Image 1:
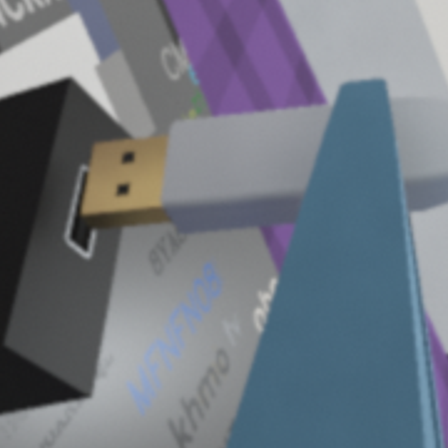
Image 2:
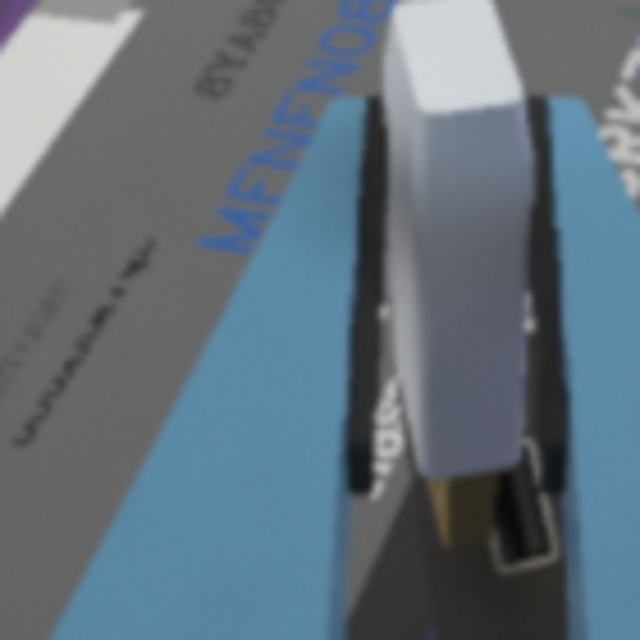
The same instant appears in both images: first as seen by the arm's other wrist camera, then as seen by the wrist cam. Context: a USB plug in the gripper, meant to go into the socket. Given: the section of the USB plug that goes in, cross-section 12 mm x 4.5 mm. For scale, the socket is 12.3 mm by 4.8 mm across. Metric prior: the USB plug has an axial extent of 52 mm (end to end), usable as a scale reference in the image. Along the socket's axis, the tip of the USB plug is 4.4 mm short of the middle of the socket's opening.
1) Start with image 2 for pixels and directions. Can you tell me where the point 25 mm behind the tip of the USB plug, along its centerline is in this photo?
(455, 308)

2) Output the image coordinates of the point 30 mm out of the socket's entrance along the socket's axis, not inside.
(438, 305)

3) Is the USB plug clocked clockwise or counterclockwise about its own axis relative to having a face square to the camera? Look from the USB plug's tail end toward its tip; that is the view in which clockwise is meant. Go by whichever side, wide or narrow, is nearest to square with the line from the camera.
Counterclockwise

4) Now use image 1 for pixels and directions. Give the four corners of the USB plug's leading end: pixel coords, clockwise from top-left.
(93, 142), (104, 159), (92, 231), (79, 215)

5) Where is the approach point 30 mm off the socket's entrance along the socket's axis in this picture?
(269, 163)

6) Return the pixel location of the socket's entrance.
(85, 211)

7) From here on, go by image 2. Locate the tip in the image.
(456, 489)

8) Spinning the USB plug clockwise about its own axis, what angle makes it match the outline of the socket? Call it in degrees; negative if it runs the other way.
+2

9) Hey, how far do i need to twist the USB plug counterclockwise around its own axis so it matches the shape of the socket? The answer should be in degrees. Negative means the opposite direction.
-2

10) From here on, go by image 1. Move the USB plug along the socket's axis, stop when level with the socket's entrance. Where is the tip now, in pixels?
(66, 193)

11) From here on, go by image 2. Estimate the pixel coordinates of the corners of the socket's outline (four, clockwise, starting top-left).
(479, 456), (528, 443), (554, 555), (502, 569)

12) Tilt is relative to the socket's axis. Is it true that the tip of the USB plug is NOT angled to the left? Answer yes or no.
no

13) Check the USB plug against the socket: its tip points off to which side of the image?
Left

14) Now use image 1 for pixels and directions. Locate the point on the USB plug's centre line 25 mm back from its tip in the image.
(265, 168)

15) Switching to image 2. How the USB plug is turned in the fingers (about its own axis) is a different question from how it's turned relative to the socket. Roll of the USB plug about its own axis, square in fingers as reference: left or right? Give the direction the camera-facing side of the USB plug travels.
Right

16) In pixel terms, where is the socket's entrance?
(515, 504)

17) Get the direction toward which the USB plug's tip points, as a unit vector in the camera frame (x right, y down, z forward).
[0.00, 0.74, 0.67]

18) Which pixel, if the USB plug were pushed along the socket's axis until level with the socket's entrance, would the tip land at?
(467, 515)

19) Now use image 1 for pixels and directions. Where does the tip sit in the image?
(92, 186)

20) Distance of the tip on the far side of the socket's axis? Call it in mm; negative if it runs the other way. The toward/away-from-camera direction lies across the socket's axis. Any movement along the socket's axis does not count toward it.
-3.4
